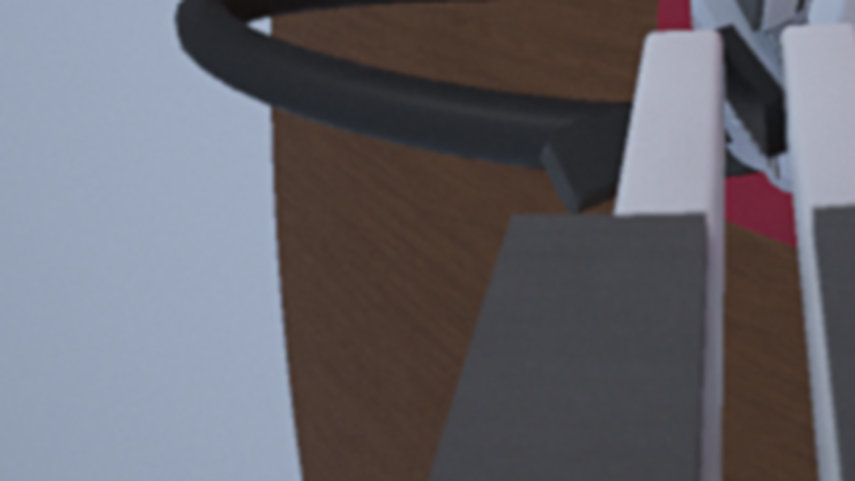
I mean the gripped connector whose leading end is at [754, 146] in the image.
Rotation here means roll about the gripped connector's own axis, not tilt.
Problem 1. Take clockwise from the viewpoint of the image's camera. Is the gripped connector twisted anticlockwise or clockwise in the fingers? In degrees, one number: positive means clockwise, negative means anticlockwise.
-23
